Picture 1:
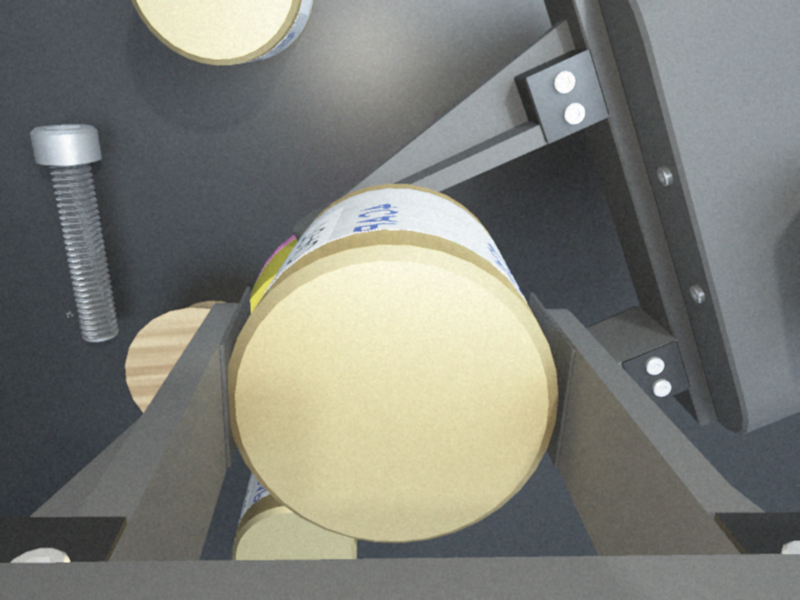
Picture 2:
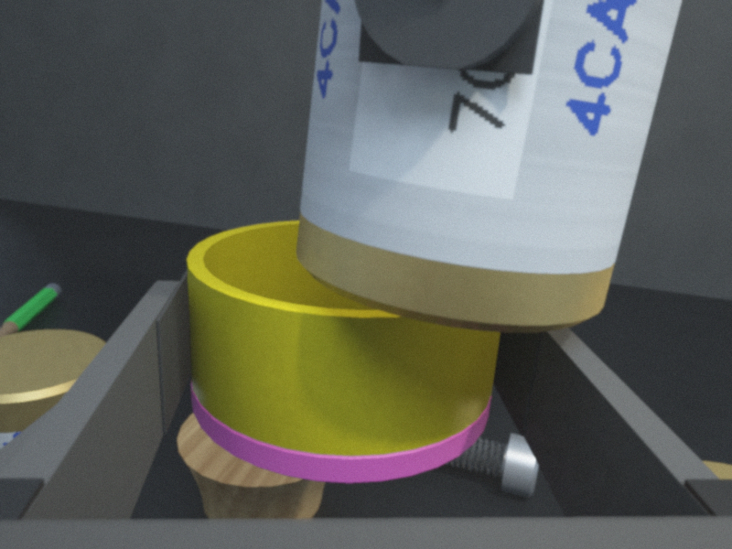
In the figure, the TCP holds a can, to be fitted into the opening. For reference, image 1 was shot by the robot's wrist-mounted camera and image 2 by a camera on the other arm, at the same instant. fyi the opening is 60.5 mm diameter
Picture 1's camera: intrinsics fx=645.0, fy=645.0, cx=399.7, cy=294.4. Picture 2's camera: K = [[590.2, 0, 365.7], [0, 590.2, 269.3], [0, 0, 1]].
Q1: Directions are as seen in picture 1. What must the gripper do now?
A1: Tilt the can's rear end 4° right and 3° away from the camera, pivoting on its leading end. Move the can 11.8 mm left and 22.4 mm away from the camera. Then guide it straight in.
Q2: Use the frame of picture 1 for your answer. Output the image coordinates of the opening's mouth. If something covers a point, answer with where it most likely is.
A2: (355, 364)
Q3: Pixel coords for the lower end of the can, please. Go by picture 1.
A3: (396, 289)
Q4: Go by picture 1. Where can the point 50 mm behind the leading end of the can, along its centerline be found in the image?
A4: (393, 372)
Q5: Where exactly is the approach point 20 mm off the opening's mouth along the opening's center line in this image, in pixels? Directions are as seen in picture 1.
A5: (354, 402)
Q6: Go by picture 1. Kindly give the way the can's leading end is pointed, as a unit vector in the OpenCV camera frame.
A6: [0.01, -0.32, 0.95]
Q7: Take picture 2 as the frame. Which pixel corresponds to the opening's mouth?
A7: (349, 256)
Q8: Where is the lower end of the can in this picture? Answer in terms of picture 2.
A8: (444, 278)
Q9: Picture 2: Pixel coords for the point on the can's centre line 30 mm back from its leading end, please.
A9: (473, 112)
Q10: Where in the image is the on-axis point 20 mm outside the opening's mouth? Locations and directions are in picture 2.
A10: (354, 162)
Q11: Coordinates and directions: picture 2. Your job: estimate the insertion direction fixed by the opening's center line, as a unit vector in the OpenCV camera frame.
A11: [-0.06, 0.95, 0.31]
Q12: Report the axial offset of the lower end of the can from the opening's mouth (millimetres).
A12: 2.3 mm
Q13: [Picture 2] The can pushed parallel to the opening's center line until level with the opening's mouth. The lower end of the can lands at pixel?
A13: (443, 290)
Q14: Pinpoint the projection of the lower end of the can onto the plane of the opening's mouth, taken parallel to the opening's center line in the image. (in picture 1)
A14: (395, 285)
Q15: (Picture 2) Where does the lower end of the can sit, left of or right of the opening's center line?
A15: Right
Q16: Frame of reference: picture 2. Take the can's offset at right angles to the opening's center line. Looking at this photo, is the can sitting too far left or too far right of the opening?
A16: It's sitting too far right.
